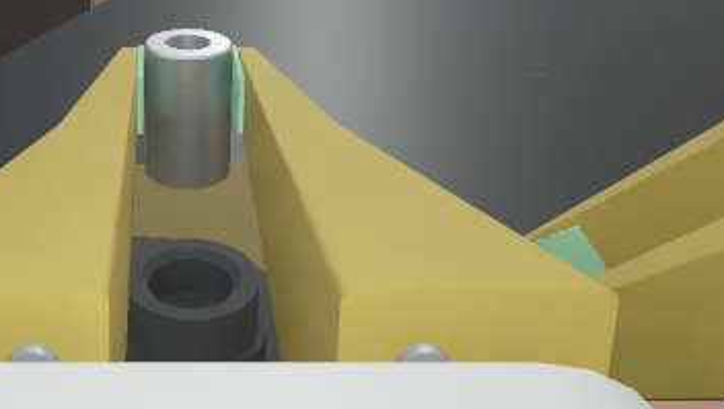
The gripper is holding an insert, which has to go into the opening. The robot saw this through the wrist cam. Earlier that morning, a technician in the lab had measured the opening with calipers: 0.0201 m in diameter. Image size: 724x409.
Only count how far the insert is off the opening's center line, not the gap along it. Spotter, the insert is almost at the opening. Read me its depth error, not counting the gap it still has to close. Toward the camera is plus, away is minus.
+5.8 mm
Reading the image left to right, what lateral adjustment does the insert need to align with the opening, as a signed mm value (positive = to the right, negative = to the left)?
+1.1 mm
